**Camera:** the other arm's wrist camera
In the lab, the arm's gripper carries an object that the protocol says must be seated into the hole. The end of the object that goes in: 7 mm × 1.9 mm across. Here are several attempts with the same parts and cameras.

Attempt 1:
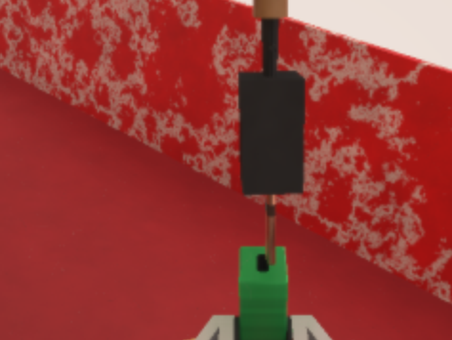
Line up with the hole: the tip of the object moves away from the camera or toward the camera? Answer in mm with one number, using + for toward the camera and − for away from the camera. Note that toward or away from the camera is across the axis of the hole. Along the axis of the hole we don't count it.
-1.1
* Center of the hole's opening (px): (262, 262)

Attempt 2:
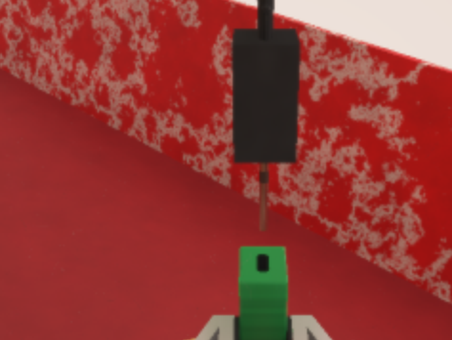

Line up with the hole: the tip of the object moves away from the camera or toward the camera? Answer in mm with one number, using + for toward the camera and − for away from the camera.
0.0
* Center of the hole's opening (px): (262, 262)
